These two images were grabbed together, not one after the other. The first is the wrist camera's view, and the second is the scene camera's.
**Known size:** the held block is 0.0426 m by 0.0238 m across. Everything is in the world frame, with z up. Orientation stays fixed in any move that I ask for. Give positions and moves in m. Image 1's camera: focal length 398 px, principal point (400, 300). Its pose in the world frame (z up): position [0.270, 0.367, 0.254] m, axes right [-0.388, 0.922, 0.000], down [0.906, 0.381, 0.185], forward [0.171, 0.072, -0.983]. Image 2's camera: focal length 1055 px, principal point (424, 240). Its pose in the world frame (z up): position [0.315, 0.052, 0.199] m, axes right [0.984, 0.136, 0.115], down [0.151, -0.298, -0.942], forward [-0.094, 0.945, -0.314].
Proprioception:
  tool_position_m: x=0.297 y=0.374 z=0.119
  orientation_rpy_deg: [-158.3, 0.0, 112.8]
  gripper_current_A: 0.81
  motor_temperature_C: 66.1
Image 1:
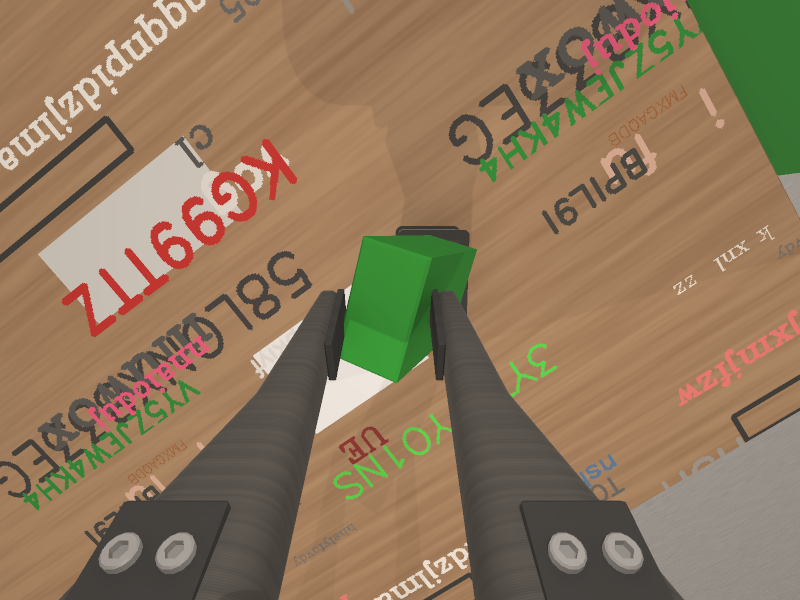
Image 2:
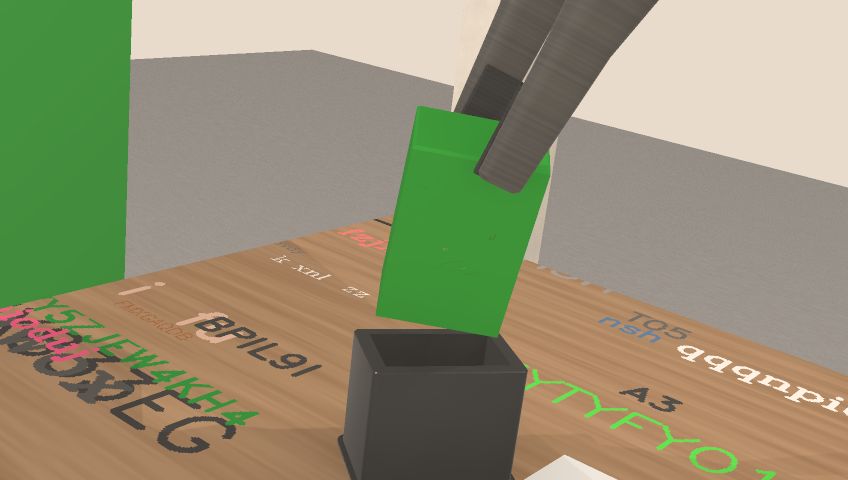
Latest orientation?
[-158.3, 0.0, 112.8]
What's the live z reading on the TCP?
0.119
